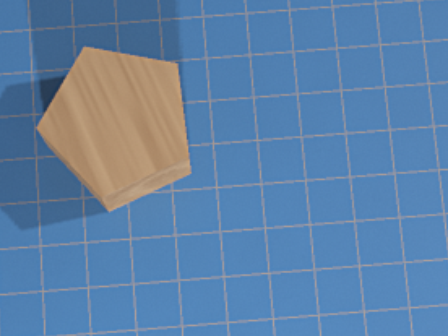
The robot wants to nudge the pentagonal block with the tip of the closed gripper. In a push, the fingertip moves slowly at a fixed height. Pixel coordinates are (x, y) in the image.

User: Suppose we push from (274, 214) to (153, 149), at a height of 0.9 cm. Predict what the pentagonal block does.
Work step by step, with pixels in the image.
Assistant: In the image, it goes mostly left.
The center of mass is at (121, 127). Projected to the push's height, it's at (122, 132).
The push's line passes through the center of mass.
Pushing left, through the center of mass, slides it with almost no turn.
Answer: It slides along with almost no turn.
